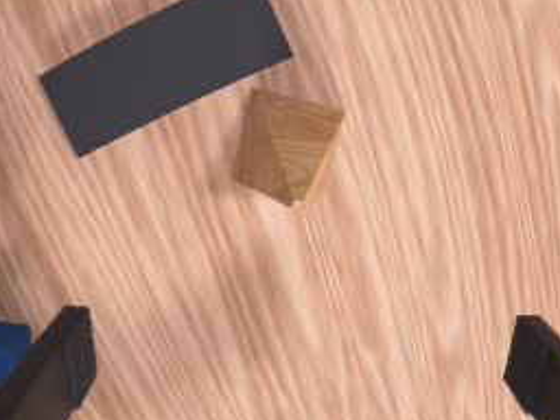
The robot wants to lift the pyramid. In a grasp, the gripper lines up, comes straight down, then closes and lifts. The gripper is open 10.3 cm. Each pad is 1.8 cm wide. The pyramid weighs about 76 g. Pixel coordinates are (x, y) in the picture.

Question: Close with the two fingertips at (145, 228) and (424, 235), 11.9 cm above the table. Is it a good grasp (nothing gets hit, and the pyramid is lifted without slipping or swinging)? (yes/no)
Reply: no
